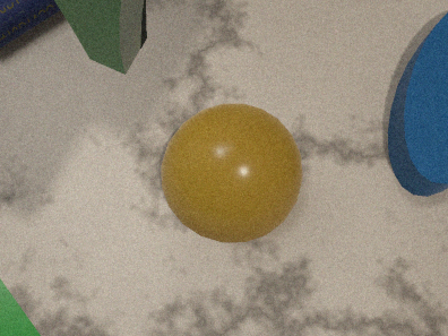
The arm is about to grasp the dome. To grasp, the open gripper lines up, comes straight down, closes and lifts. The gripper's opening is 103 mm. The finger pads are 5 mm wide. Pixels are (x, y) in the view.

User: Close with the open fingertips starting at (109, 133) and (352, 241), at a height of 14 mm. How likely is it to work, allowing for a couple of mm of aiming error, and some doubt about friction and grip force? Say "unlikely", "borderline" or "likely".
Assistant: borderline
